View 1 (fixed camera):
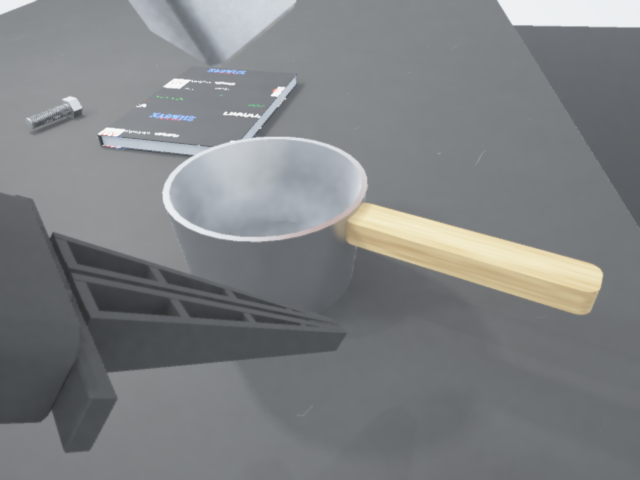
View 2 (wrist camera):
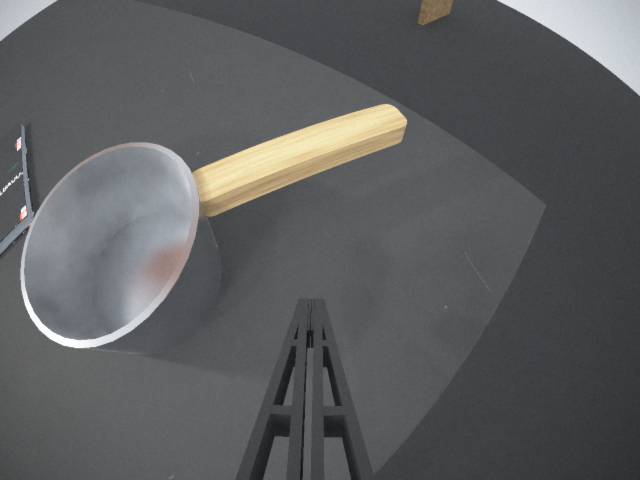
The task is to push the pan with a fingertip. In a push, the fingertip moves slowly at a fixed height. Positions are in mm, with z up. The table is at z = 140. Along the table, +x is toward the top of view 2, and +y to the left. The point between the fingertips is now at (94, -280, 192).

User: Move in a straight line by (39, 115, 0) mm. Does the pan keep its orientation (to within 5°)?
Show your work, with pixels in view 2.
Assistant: The push goes from (311, 307) to (107, 228).
In view 2, it goes mostly left.
The center of mass is at (141, 255). Projected to the push's height, it's at (121, 236).
The push's line passes through the center of mass.
Pushing left, through the center of mass, slides it with almost no turn.
Answer: Yes.

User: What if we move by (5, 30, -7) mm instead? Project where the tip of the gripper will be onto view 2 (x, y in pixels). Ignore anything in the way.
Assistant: (246, 299)

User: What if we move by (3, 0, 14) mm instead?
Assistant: (311, 292)

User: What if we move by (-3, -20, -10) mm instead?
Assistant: (356, 319)

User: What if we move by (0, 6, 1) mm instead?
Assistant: (297, 306)
